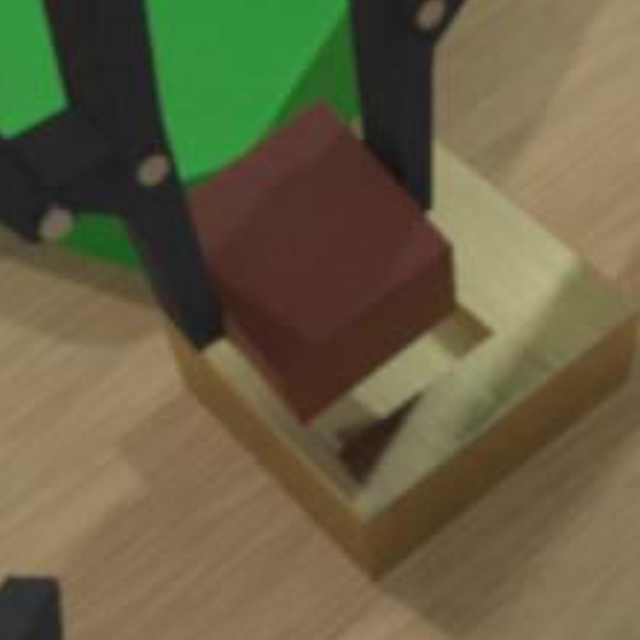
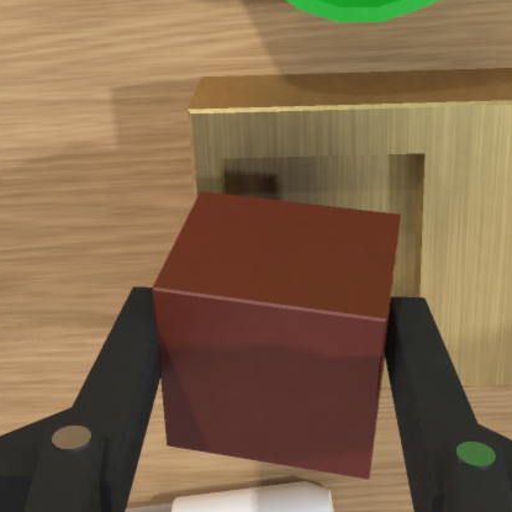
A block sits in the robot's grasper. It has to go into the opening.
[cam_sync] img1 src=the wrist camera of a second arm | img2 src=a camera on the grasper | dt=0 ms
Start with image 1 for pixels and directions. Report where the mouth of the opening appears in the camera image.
(351, 328)
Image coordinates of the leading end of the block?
(322, 298)
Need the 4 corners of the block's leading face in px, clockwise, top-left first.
(189, 286), (340, 175), (457, 311), (302, 428)
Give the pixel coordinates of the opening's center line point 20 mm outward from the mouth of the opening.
(342, 262)
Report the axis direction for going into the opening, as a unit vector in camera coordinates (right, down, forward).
[0.05, 0.51, 0.86]
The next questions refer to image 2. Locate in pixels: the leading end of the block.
(296, 281)
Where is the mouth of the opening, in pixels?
(323, 249)
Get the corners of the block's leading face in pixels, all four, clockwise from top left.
(201, 190), (400, 213), (384, 364), (207, 338)
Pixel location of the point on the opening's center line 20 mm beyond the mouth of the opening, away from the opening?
(326, 296)
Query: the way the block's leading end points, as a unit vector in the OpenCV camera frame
[0.20, -0.54, 0.82]
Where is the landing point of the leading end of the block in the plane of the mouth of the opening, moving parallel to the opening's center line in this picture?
(296, 248)
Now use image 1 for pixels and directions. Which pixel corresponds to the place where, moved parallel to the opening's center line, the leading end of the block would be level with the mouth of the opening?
(329, 343)
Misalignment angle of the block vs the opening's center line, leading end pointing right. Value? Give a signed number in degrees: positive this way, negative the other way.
3
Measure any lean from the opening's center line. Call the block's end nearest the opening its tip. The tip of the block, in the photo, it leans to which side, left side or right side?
right
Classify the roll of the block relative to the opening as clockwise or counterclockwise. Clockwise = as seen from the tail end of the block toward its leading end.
clockwise
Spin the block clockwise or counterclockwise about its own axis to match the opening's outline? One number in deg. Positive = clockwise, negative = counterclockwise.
-4
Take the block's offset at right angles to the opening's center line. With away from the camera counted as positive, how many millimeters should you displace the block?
3 mm
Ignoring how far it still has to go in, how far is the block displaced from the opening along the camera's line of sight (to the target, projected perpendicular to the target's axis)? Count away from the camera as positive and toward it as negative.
-3 mm
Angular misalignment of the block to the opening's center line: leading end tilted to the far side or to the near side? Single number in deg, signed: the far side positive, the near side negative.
15
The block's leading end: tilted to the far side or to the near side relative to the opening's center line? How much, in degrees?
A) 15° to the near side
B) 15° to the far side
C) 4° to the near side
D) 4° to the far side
B
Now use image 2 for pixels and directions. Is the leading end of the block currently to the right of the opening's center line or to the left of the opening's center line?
left
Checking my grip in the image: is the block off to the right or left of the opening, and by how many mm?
Left, 5 mm
